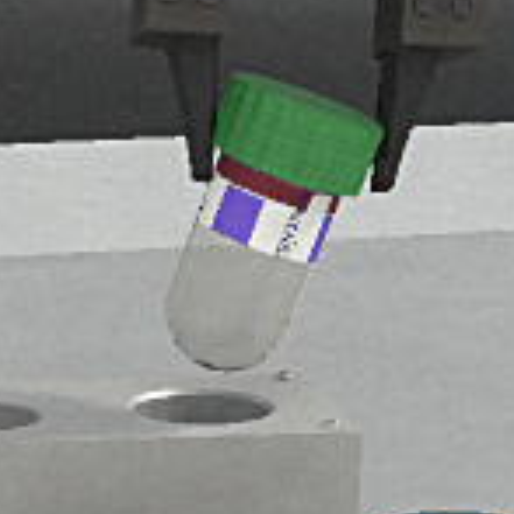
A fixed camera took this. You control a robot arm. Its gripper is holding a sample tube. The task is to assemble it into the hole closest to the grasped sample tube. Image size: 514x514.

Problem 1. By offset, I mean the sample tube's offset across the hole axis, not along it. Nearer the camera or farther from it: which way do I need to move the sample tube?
Farther from it.

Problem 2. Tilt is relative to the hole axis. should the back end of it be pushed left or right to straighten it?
left

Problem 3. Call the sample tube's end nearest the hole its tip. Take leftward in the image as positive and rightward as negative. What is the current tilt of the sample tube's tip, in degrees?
19°

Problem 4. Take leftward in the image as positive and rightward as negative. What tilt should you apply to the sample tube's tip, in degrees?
-19°
